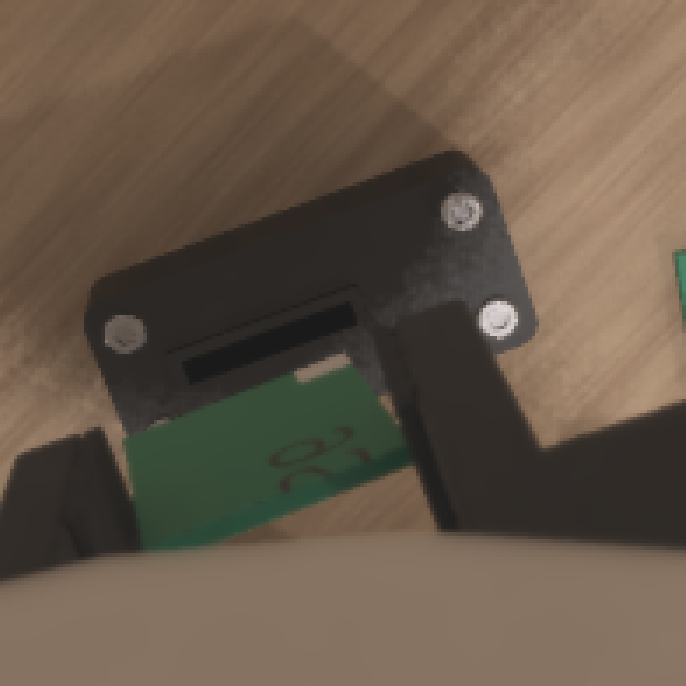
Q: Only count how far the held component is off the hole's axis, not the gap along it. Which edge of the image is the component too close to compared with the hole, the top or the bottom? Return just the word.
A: top
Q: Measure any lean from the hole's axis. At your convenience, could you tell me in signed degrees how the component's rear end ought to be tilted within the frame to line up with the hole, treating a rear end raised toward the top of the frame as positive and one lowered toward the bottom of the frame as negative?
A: -2°
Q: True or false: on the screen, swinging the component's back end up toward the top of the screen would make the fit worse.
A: True
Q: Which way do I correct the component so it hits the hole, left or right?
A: right
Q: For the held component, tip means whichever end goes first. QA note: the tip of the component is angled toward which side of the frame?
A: Left
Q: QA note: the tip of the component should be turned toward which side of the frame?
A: Right
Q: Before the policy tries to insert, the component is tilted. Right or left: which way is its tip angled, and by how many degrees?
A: Left, 5 degrees
